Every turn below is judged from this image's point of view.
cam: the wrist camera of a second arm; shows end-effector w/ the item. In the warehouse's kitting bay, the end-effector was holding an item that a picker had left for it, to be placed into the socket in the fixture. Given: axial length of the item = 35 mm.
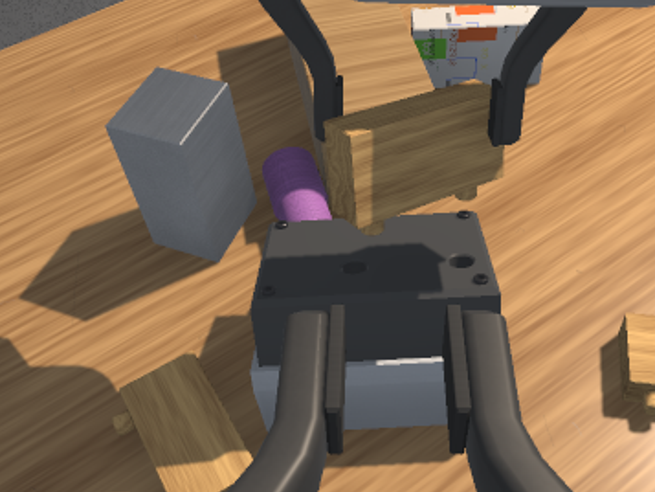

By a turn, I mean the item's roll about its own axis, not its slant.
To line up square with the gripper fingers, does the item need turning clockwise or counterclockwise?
clockwise
